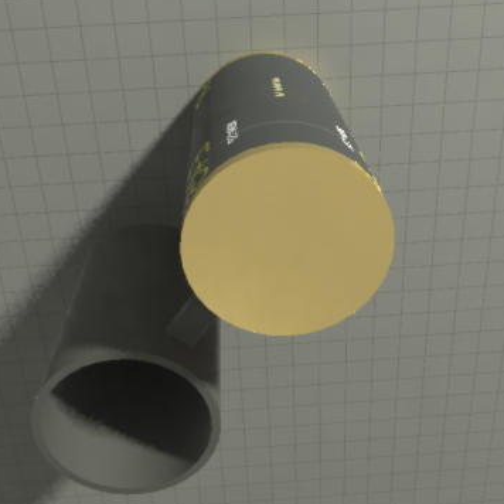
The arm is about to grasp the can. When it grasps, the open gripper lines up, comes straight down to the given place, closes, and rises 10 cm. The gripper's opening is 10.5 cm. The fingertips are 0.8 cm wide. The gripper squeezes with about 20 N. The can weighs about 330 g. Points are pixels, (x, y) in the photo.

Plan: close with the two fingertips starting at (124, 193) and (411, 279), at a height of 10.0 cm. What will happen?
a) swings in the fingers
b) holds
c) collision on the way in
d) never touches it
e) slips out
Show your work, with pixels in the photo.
Way in: clear.
The fingers overlap it by 2.2 cm from their tips.
Width at the pads: 6.4 cm
Once gripped, the pads press on it about 5° from head-on.
Weight: about 330 g
Center of mass: (273, 169), 0.9 cm horizontally from the middle of where it's gripped
The pads can hold that.
Answer: b
